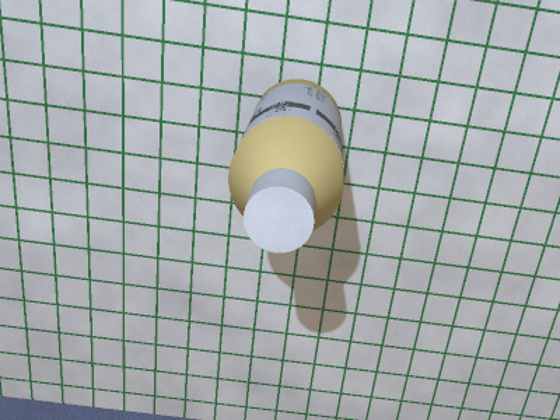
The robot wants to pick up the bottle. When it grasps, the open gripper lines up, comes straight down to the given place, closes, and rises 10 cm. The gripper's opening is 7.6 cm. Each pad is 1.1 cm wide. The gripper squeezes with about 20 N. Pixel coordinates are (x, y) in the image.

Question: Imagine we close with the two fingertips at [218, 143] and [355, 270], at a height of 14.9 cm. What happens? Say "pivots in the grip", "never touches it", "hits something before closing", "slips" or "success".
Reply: success
